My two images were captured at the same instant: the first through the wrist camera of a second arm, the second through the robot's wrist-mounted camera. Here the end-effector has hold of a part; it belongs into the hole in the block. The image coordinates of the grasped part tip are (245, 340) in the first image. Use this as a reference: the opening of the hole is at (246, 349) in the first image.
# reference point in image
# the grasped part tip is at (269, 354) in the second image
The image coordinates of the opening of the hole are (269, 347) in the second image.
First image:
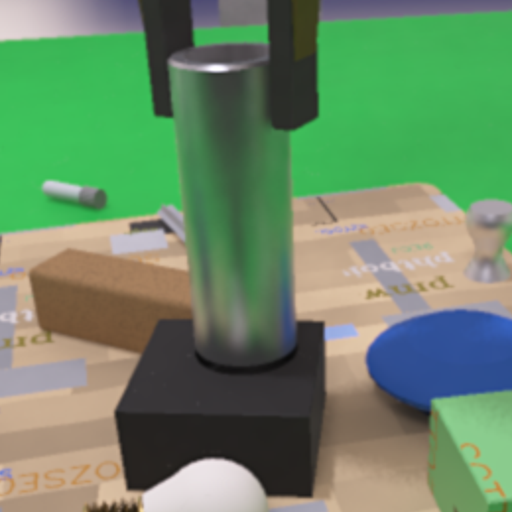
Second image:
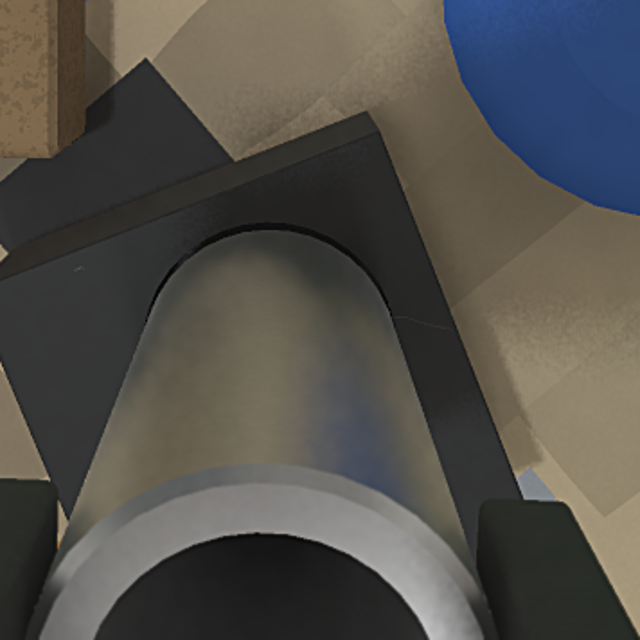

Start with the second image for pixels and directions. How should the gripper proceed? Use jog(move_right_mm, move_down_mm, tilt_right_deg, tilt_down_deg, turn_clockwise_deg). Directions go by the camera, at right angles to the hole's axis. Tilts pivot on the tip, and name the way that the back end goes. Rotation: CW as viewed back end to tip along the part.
jog(-0.1, -0.1, 0, 0, 0)
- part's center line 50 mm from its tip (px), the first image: (237, 200)
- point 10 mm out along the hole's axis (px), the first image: (244, 323)
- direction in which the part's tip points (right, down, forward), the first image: [0.05, 0.85, 0.52]
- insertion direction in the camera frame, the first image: [0.06, 0.85, 0.52]
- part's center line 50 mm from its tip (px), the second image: (266, 484)
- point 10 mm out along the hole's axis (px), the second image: (268, 367)
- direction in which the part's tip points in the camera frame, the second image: [0.02, -0.10, 1.00]
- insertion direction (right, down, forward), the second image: [0.02, -0.10, 0.99]
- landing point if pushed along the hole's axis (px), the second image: (270, 348)
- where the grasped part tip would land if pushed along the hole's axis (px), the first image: (246, 349)
